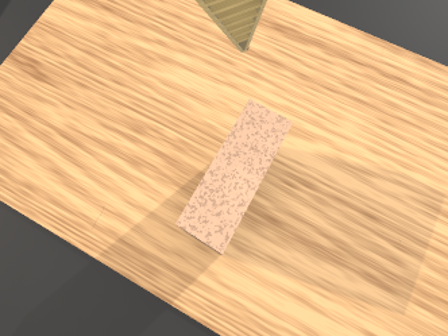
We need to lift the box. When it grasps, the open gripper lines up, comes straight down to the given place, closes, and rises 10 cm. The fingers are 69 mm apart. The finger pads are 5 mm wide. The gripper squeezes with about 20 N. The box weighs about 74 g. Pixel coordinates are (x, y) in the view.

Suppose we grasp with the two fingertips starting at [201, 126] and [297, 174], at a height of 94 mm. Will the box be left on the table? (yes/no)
no
